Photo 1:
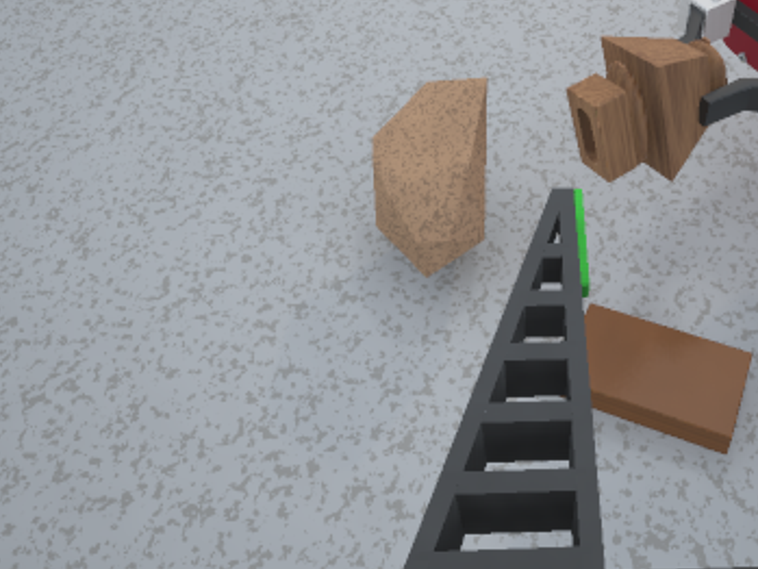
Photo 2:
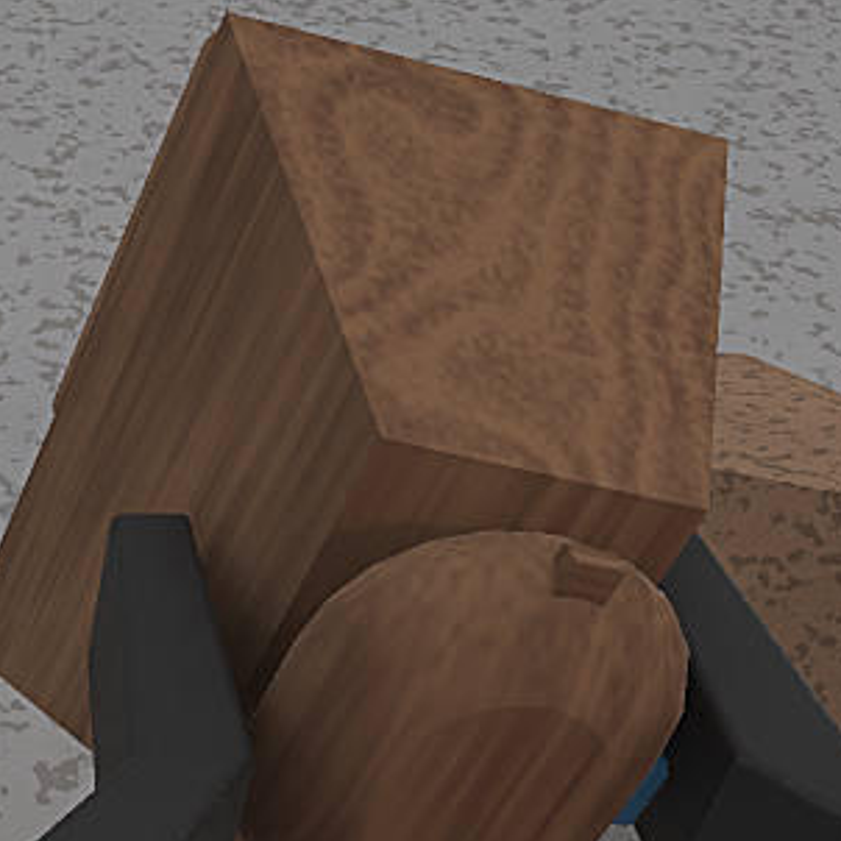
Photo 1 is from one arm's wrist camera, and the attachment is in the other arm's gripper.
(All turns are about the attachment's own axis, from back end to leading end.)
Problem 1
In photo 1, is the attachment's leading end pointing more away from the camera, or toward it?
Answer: Toward
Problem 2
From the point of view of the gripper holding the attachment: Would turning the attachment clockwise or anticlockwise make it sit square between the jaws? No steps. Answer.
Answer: Anticlockwise
